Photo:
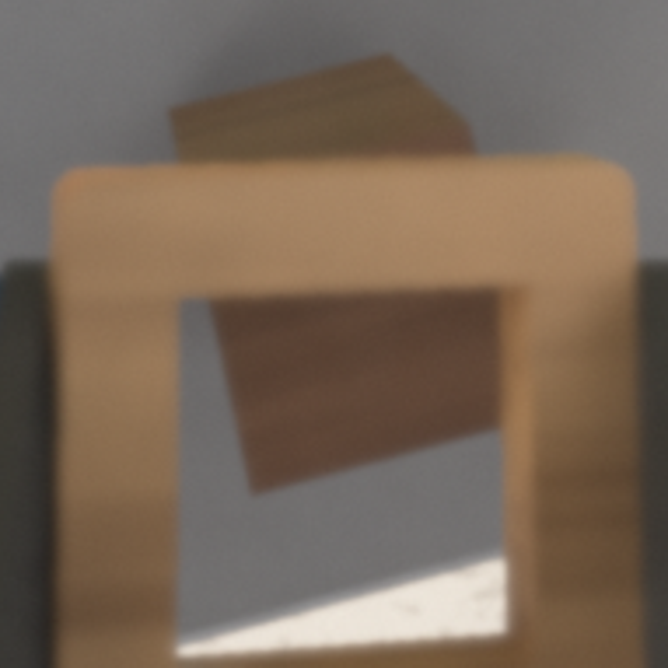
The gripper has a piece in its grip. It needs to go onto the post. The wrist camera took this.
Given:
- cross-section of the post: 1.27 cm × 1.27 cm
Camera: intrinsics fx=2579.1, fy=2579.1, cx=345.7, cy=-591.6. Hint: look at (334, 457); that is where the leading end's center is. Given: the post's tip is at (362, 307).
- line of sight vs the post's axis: 12 deg
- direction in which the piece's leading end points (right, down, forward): [-0.22, 0.18, 0.96]
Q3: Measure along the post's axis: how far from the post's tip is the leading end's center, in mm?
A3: Hard to tell when looking along the axis: probably 0 to 11 mm. A side view would help.
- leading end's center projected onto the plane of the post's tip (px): (319, 415)
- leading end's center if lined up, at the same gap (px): (379, 341)
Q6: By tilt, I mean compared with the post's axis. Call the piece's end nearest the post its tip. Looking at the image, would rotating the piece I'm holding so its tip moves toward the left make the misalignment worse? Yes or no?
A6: Yes
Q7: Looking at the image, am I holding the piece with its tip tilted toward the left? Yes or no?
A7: Yes
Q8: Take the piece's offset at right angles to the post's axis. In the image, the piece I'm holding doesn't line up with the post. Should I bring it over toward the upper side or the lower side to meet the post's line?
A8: upper
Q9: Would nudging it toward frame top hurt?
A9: No
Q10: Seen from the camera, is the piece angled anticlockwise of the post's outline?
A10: No
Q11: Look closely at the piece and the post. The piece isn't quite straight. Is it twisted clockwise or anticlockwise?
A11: clockwise
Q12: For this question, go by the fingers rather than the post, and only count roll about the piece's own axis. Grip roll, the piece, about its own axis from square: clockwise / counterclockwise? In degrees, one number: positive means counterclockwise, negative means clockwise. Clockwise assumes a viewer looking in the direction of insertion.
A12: 0
